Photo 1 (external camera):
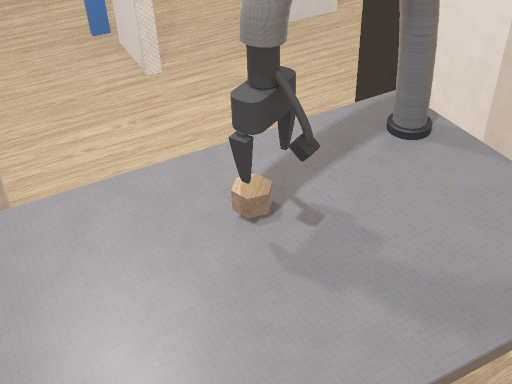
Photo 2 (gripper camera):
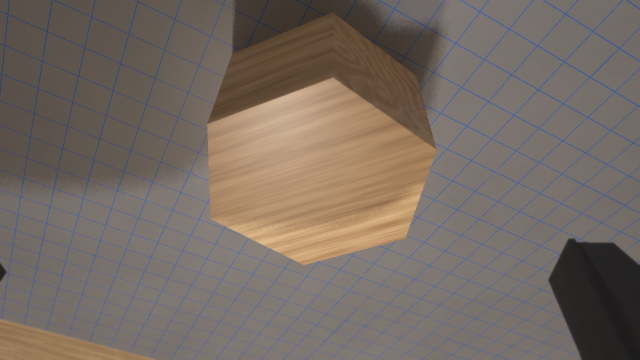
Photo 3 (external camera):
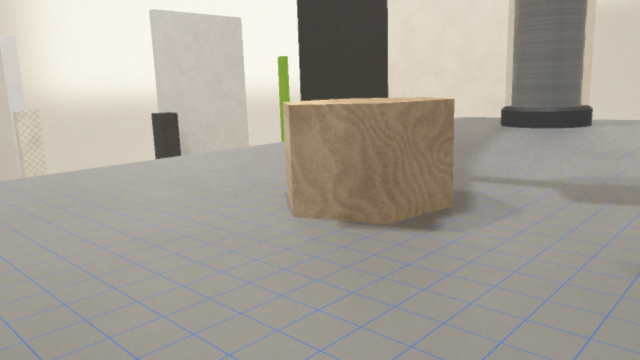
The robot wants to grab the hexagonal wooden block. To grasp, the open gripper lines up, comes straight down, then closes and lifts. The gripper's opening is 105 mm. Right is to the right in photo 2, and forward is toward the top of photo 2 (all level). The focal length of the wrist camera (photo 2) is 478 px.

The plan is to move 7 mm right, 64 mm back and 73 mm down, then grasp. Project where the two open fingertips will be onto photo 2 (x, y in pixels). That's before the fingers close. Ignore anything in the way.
(186, 217) and (455, 220)

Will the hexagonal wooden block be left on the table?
Yes.
